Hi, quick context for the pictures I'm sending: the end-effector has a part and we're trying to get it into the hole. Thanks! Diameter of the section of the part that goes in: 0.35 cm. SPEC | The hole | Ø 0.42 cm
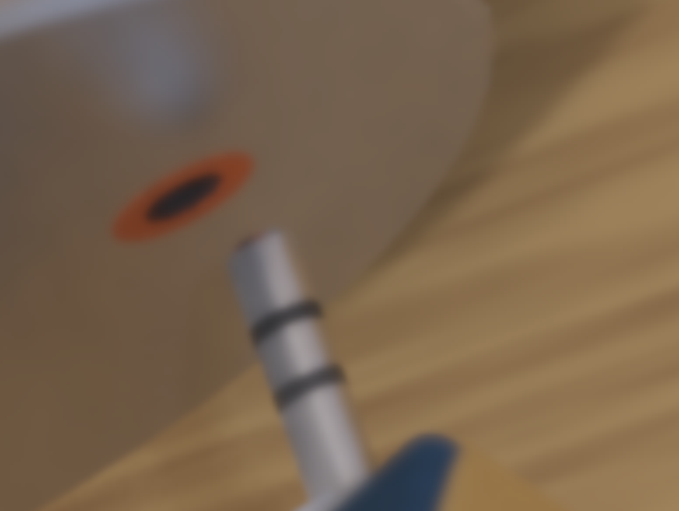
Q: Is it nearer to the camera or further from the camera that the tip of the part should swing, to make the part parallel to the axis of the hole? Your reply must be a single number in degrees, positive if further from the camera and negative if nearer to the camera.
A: 0

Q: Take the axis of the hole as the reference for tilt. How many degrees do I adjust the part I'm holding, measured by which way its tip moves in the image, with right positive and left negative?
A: -6°

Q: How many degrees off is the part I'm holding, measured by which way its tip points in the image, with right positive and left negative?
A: 6°

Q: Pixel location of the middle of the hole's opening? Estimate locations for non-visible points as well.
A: (183, 197)

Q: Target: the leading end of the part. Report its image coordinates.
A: (257, 242)

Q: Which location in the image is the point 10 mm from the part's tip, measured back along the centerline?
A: (323, 426)

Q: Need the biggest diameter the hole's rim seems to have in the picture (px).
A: 87 px

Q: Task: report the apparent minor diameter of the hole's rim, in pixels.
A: 28 px

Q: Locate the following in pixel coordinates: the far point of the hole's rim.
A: (190, 209)

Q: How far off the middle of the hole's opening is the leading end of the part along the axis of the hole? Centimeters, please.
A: 0.4 cm

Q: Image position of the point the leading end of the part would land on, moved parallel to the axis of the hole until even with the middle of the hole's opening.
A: (223, 175)

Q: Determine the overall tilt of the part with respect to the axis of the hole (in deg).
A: 6°
